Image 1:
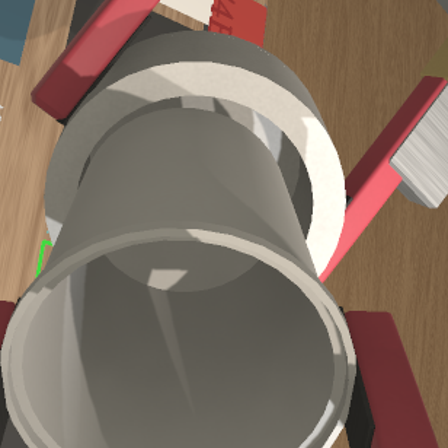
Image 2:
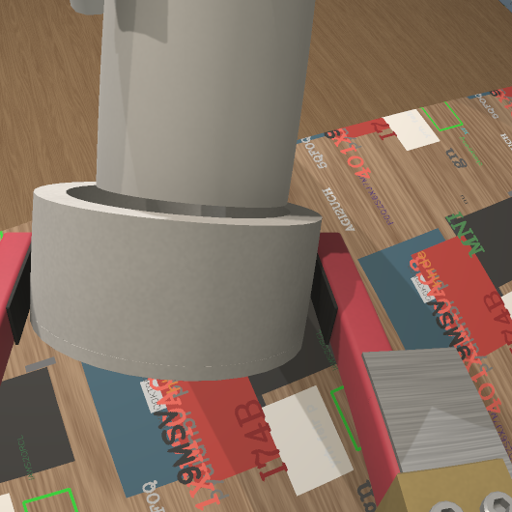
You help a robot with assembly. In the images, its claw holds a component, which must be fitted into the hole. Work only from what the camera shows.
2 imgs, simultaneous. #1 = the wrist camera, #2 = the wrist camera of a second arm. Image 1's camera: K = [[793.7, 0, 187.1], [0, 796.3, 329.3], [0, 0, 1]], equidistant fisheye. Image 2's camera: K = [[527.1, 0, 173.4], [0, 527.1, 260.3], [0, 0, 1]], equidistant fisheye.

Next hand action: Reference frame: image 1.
It's lined up and straight, so push it straight in.
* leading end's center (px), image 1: (183,205)
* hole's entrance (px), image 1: (194,209)
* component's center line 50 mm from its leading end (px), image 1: (178,370)
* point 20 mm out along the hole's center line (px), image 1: (194,261)
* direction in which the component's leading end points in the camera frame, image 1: [0.01, -0.56, 0.83]
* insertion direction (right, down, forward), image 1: [0.01, -0.56, 0.83]
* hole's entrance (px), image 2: (178,198)
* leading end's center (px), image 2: (191,192)
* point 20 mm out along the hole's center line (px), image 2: (187,97)
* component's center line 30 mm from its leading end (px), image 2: (205,41)
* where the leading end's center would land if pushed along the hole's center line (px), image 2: (191,199)
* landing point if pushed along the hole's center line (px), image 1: (183,202)
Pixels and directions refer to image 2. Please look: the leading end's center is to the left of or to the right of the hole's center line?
right
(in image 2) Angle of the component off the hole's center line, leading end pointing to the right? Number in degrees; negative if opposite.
0
